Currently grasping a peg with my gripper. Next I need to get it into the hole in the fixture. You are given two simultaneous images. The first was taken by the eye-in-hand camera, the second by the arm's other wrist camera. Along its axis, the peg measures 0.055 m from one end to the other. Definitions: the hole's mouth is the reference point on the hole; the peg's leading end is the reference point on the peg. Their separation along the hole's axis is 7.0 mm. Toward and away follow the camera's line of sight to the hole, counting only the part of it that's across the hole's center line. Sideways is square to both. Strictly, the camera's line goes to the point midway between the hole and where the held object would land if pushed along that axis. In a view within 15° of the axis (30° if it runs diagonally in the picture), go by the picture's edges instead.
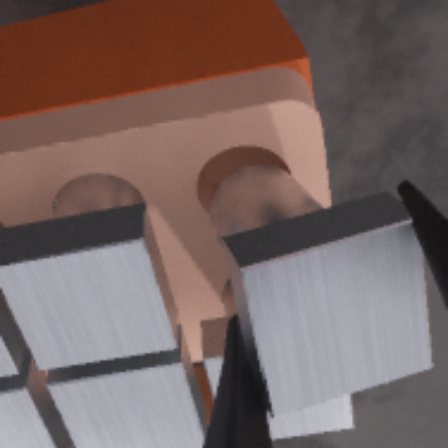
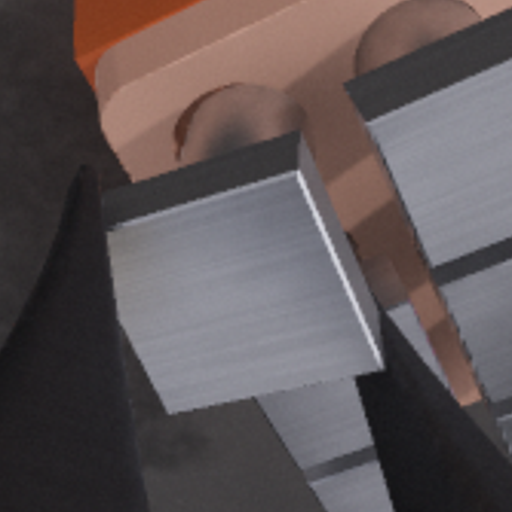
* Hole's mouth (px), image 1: (244, 186)
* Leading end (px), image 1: (256, 210)
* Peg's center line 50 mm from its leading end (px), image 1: (332, 307)
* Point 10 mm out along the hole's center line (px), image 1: (248, 209)
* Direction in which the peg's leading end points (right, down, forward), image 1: [-0.20, -0.35, 0.92]
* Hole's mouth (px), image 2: (234, 137)
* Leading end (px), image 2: (250, 142)
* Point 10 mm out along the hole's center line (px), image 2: (243, 164)
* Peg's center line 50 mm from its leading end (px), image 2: (230, 284)
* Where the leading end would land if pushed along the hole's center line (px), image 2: (243, 124)
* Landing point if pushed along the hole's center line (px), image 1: (254, 194)
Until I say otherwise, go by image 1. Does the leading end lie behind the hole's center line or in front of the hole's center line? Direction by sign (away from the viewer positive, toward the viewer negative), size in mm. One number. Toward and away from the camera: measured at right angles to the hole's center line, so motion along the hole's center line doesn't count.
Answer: 2.9
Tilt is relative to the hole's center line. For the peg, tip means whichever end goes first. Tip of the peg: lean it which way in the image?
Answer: Right
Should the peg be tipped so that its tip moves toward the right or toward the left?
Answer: Its tip should move toward the right.
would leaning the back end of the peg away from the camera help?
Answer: yes
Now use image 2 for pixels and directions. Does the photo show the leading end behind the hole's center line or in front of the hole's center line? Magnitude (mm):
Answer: In front, 2.4 mm
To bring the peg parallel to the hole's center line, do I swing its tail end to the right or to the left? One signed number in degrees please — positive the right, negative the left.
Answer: 12
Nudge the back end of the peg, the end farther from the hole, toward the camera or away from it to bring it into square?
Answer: Away from it
